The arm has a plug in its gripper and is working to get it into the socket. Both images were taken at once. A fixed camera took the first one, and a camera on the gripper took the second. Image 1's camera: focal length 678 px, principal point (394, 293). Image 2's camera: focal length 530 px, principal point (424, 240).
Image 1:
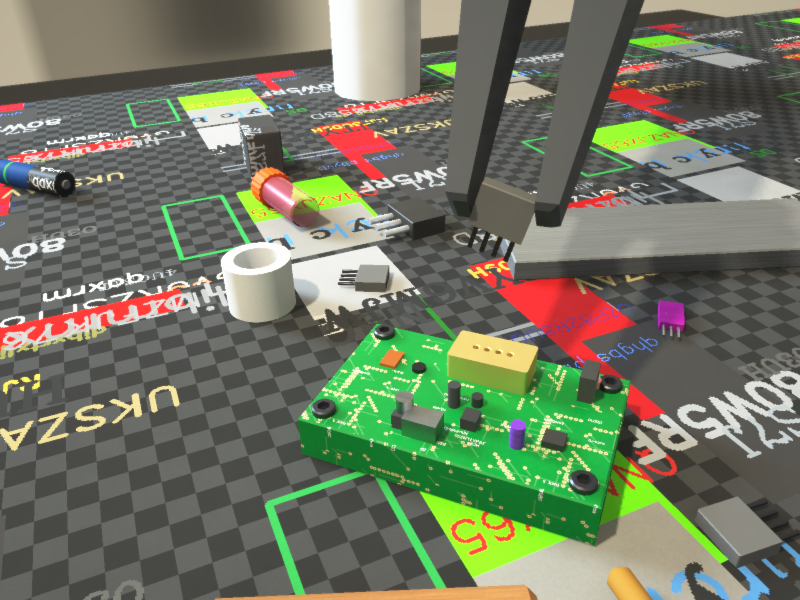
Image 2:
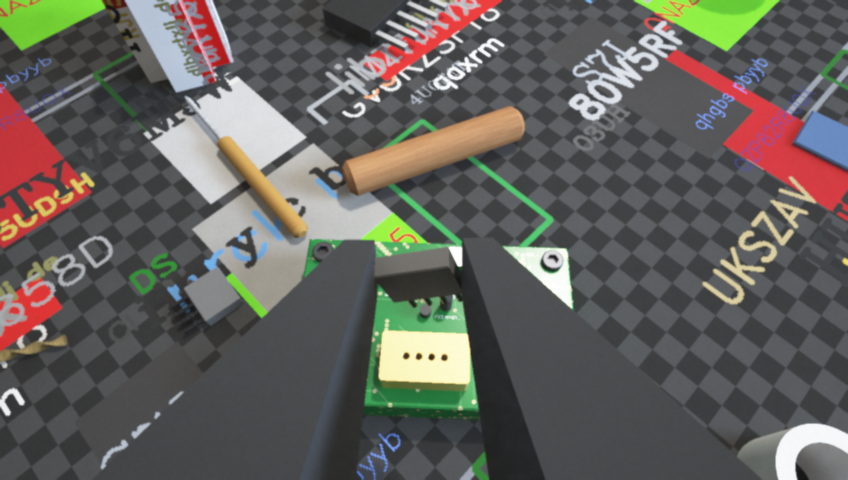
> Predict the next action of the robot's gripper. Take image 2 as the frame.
Tilt the plug's back end 15.8° right, pivoting on its leading end. Twist it 3.5° clockwise, as seen from its back end. Shift the plug 2.5 mm left and 2.3 mm toward the camera. Then slide it straight in.
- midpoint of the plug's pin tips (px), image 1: (487, 253)
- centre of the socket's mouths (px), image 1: (492, 350)
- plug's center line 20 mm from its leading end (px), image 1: (511, 190)
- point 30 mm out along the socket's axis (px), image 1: (498, 262)
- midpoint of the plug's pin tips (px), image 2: (437, 302)
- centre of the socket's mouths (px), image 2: (425, 356)
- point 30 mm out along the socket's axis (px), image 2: (425, 316)
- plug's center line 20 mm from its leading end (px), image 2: (410, 262)
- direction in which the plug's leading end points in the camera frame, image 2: [0.27, 0.48, 0.83]
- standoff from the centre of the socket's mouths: 33.3 mm
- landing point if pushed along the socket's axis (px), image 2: (434, 348)
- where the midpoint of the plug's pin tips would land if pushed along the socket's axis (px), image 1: (482, 352)
